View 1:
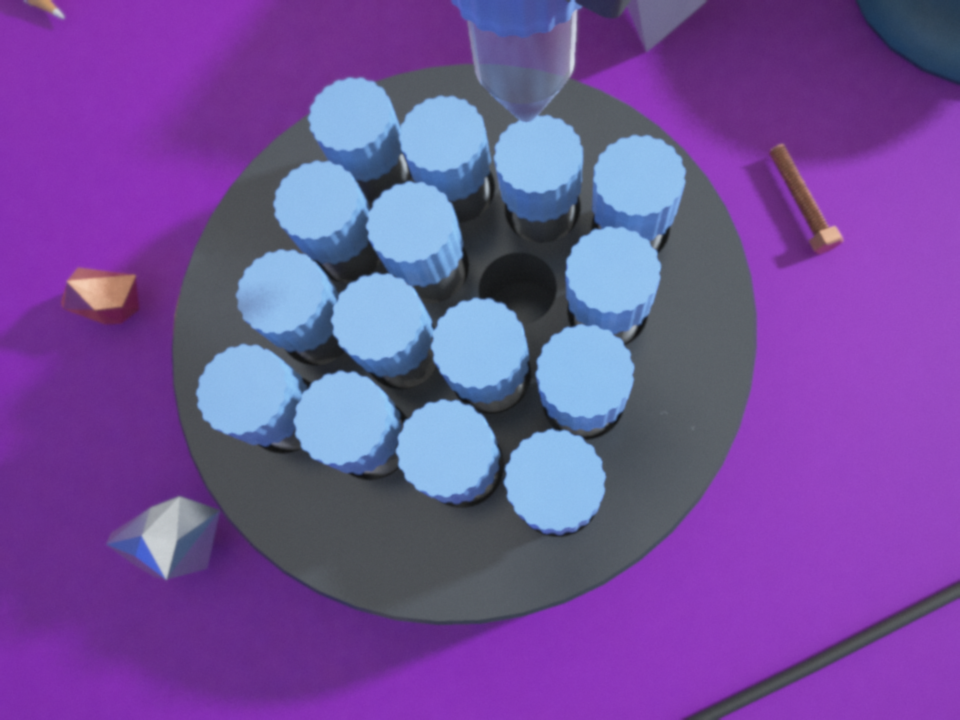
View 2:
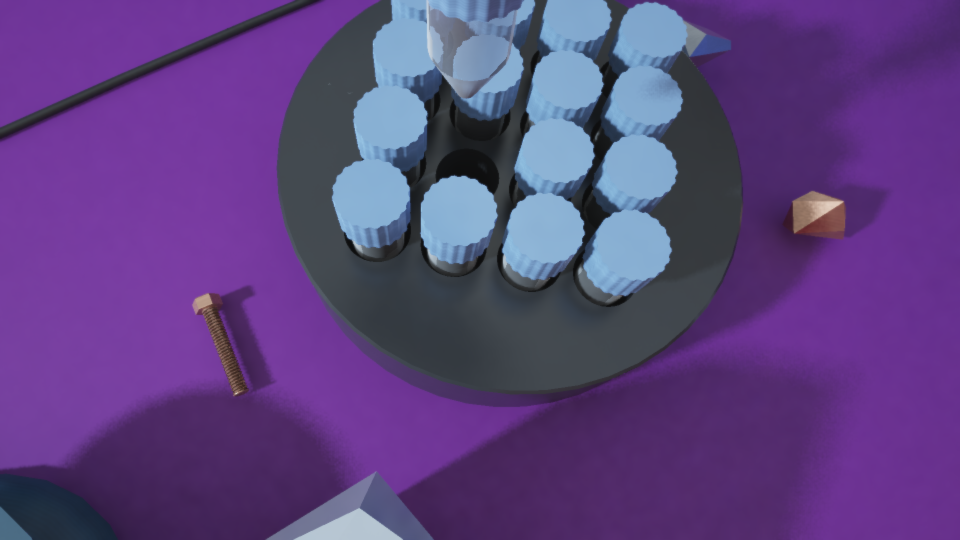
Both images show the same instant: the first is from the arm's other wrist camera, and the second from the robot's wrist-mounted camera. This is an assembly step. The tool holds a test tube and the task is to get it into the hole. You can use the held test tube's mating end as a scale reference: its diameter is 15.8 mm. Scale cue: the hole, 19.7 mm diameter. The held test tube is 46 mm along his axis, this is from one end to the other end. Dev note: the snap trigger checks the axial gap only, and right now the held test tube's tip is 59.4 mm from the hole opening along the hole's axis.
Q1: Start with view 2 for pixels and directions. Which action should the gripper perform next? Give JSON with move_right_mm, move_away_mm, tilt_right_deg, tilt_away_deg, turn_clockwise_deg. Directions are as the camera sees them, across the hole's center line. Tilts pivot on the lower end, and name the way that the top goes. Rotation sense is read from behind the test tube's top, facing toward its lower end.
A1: {"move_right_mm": 3.4, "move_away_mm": 10.6, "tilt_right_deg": 2, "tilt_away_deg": -1, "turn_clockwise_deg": 0}
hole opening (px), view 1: (517, 288)
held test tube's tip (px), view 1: (526, 112)
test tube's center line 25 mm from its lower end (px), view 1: (521, 11)
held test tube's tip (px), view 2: (466, 90)
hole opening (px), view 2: (467, 177)
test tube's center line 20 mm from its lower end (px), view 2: (470, 23)
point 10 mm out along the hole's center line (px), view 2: (470, 161)
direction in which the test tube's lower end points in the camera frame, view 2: [-0.05, 0.32, 0.94]
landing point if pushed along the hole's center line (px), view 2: (451, 206)
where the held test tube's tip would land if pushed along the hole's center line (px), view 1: (540, 252)
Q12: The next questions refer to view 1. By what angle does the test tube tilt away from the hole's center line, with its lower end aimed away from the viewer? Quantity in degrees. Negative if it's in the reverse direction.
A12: 1
